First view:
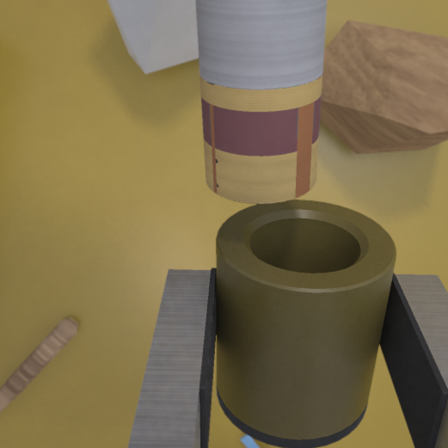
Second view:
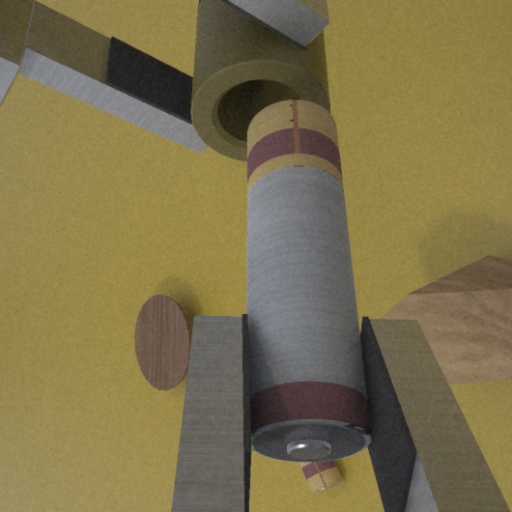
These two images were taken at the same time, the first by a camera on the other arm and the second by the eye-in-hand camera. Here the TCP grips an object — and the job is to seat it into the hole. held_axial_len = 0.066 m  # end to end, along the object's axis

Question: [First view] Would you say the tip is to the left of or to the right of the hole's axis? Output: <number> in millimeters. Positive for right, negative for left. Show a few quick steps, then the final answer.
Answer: Tip at (260, 179), hole at (305, 238)
Gap along the axis ≈ 10.1 mm
Pushed straight in, it lands at (258, 232)
Its miss has a component of 47.2 px left
Scale that way ≈ 5.76 px/mm
Offset = 47.2 / 5.76 = 8.2 mm
Final answer: -8.2

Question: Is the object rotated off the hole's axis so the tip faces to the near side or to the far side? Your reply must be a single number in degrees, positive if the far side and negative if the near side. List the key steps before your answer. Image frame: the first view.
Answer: Tip at (260, 179)
20 mm back along its center line: (260, 56)
If it were straight, that would be at (266, 55)
The difference has a component of 1.0 px to the near side
At about 1.55 px/mm, that's 1.0 / 1.55 = 0.6 mm
Its rear end leans asin(0.6 / 20) = 2° that way, so its tip points to the far side
Final answer: +2

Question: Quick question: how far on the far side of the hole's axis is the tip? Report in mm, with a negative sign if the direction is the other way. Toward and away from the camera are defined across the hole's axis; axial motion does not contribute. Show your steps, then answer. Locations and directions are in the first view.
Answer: The first view: tip at (260, 179), hole at (305, 238)
The second view: tip at (291, 133), hole at (260, 117)
Let g be the gap along the axis, d the offset away from the first view's camera, and s the offset to the right in the first view
s ≈ -8.2 mm
In the first view it looks 9.1 mm out along the axis: 0.87 g + 0.5 d + 0.02 s = 9.1
In the second view it looks 6.4 mm across the axis (right is positive): 0.73 d - 0.69 s = 6.4
Solving: g = 10.1 mm, d = 1.0 mm
Final answer: +1.0

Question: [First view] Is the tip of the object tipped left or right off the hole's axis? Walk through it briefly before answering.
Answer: Tip at (260, 179)
20 mm back along its center line: (260, 56)
If it were straight, that would be at (266, 55)
The difference has a component of 5.0 px left
At about 6.77 px/mm, that's 5.0 / 6.77 = 0.7 mm
Its rear end leans asin(0.7 / 20) = 2° that way, so its tip points right
Final answer: Right
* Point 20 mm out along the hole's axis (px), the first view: (315, 126)
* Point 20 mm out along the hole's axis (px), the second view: (261, 188)
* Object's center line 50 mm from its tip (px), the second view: (303, 352)
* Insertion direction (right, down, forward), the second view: [0.02, -0.85, 0.52]
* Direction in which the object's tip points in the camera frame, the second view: [0.02, -0.83, 0.56]
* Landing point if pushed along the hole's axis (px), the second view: (290, 98)

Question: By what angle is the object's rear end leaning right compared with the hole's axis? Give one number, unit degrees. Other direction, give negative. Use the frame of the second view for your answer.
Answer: 0
